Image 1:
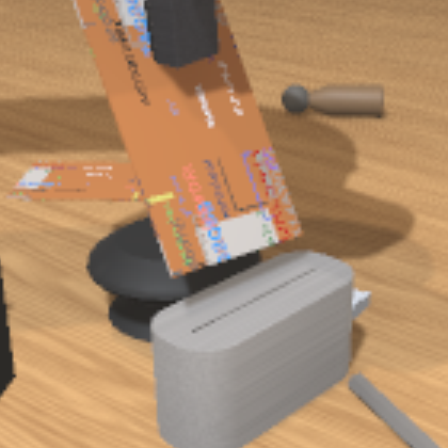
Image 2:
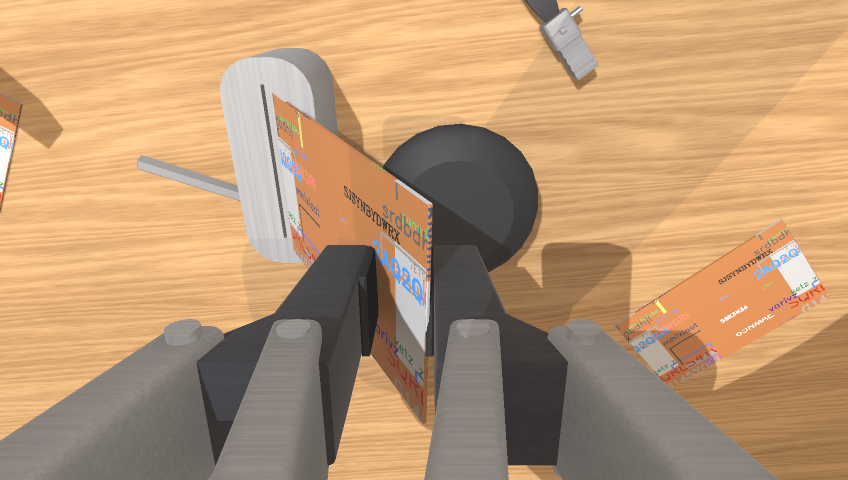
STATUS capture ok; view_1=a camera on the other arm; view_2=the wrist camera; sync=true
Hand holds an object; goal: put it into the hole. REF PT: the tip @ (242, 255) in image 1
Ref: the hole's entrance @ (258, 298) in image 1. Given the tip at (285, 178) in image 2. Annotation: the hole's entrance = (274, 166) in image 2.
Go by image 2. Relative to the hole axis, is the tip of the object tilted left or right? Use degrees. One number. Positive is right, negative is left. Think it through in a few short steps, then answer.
Tip at (285, 178)
50 mm back along its center line: (350, 247)
If it were straight, that would be at (227, 248)
The difference has a component of 112.1 px right
At about 4.2 px/mm, that's 112.1 / 4.2 = 26.7 mm
Its back end leans asin(26.7 / 50) = 32° that way, so its tip points left
Answer: -32
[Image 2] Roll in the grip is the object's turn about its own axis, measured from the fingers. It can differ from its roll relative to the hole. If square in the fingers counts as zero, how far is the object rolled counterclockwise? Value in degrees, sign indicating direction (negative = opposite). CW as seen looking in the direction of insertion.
-2
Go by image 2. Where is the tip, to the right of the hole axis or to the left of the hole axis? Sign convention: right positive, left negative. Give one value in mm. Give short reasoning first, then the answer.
Tip at (285, 178), hole at (274, 166)
Gap along the axis ≈ 12.3 mm
Pushed straight in, it lands at (294, 166)
Its miss has a component of 19.8 px right
Scale that way ≈ 2.91 px/mm
Offset = 19.8 / 2.91 = 6.8 mm
Answer: 6.8
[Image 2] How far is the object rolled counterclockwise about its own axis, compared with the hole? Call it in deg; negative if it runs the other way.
-1
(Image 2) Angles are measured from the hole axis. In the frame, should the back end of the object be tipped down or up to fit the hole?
up
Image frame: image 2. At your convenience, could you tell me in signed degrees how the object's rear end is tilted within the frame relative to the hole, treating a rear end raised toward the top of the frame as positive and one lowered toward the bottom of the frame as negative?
-4°
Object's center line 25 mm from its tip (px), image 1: (214, 177)
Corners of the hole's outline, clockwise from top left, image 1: (193, 329), (312, 269), (315, 270), (196, 331)
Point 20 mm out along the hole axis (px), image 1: (258, 238)
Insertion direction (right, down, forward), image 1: [-0.03, 0.90, 0.44]
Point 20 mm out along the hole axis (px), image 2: (256, 186)
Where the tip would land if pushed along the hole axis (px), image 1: (242, 290)
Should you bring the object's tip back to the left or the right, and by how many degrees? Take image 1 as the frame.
The left, 19°
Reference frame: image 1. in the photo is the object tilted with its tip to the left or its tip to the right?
right
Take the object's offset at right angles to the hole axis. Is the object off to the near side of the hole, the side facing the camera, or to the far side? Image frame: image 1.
far
